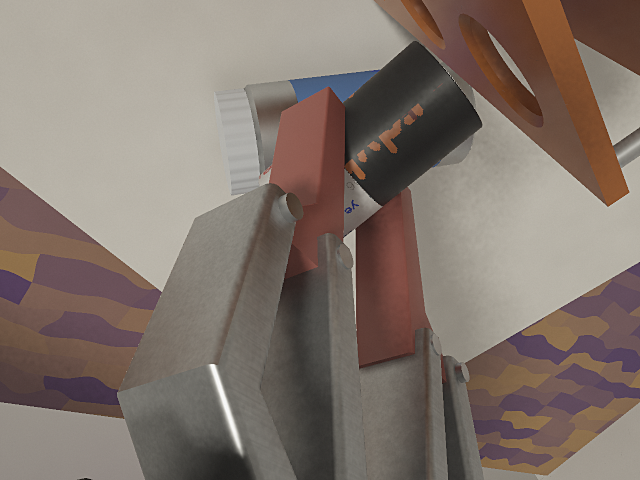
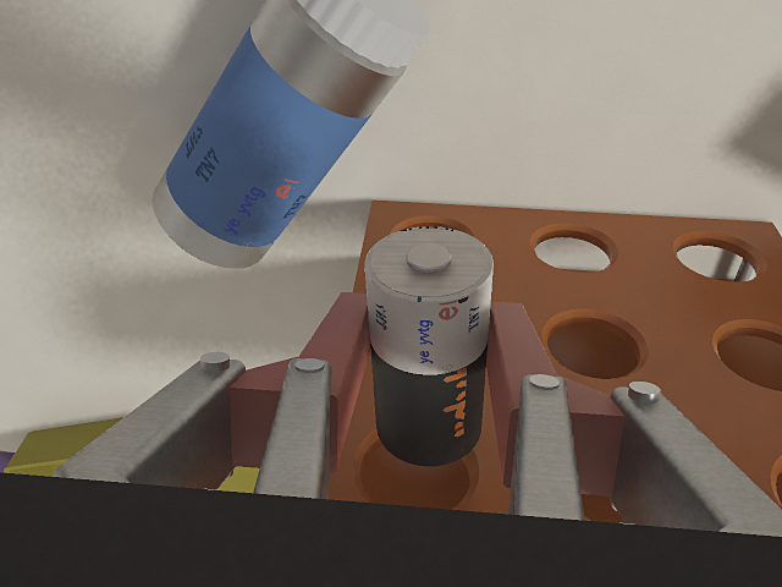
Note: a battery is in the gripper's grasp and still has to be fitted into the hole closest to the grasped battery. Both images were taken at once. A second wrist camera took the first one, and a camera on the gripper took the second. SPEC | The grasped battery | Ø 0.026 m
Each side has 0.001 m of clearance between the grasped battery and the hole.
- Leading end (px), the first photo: (448, 83)
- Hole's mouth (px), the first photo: (499, 72)
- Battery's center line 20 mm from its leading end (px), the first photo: (382, 138)
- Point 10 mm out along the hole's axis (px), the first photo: (463, 99)
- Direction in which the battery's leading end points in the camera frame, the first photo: [0.76, -0.61, -0.23]
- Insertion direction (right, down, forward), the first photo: [0.79, -0.58, -0.20]
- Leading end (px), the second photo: (428, 424)
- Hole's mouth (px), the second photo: (415, 466)
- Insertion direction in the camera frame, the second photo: [-0.01, 0.78, 0.62]
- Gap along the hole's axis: 10.1 mm
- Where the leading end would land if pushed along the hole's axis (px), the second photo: (426, 450)
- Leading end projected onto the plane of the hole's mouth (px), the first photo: (484, 55)
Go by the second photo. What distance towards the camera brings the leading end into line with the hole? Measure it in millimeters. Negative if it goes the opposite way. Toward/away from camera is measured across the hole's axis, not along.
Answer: 5.1
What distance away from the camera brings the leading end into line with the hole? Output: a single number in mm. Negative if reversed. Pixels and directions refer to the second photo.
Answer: -5.1
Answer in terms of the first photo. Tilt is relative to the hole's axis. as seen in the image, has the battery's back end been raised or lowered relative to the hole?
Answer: it's been lowered.
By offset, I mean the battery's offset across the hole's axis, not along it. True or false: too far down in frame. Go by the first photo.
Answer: False
